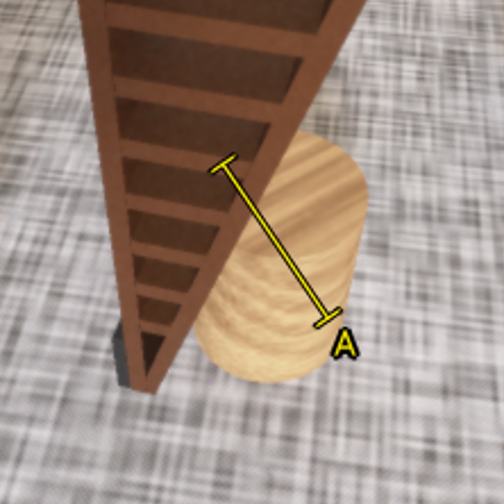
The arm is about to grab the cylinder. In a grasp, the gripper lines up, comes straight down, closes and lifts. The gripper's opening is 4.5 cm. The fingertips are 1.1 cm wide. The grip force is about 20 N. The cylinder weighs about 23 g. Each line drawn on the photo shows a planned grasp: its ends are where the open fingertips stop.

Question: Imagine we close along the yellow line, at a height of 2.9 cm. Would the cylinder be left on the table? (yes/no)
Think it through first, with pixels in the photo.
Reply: Open fingertips: (222, 164) and (327, 318)
Way in: clear.
The fingers overlap it by 1.4 cm from their tips.
Width at the pads: 3.3 cm
Once gripped, the pads press on it head-on.
Weight: about 23 g
Center of mass: (272, 259), 0.1 cm horizontally from the middle of where it's gripped
The pads can hold that.
Answer: no
